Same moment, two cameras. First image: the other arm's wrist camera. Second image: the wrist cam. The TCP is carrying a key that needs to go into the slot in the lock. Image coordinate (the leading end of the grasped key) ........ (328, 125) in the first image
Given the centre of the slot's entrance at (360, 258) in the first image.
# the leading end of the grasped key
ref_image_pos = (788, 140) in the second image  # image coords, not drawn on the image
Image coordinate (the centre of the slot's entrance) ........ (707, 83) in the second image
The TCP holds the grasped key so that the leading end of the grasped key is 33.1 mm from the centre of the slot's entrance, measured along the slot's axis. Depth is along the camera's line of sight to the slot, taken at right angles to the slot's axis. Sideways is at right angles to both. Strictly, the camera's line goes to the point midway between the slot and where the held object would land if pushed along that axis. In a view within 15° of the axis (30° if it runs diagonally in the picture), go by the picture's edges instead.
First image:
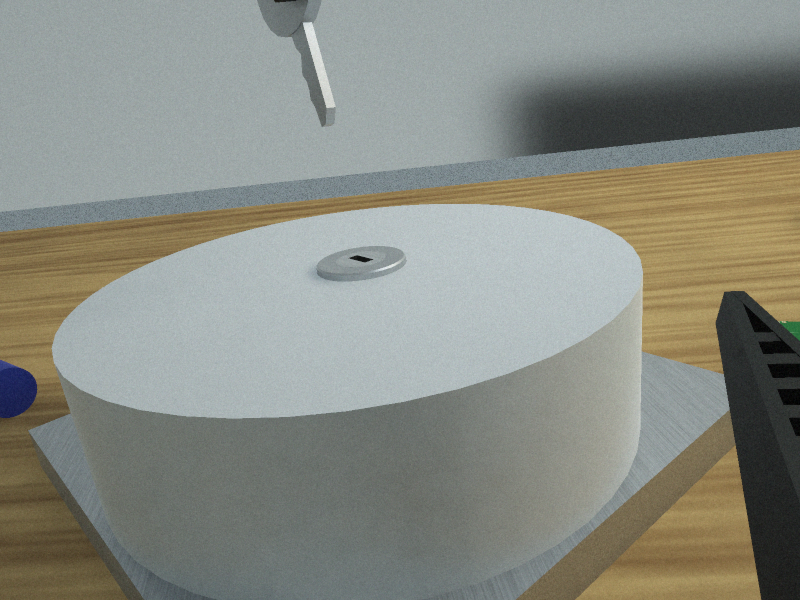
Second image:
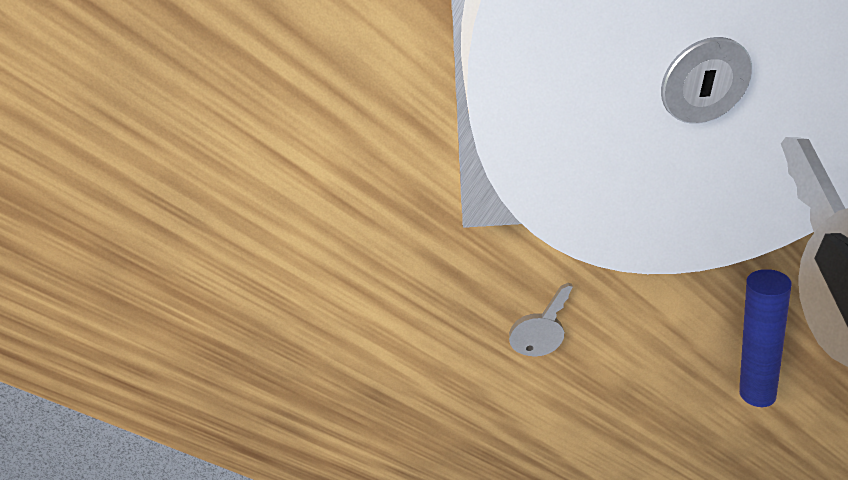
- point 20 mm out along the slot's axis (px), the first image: (349, 179)
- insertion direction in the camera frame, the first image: [0.12, 0.93, 0.35]
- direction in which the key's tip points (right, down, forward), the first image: [0.27, 0.96, 0.05]
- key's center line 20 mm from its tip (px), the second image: (825, 215)
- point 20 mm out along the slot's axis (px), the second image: (745, 112)
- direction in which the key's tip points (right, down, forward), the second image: [0.04, -0.82, 0.57]
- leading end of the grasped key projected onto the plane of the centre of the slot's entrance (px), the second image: (718, 86)
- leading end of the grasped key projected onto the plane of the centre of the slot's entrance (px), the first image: (348, 261)

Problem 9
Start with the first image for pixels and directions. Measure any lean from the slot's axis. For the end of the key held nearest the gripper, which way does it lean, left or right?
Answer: left

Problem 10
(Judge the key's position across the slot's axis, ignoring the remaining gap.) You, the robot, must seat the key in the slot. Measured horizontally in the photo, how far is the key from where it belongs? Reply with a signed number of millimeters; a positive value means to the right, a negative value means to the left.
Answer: -3.1 mm

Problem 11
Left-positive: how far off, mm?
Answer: 3.1 mm

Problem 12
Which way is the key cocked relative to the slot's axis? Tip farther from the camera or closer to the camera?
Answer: closer

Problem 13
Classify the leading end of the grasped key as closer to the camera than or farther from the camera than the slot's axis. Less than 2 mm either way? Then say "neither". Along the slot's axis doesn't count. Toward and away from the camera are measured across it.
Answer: neither

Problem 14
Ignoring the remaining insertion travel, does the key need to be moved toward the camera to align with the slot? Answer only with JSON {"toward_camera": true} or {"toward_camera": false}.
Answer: {"toward_camera": false}
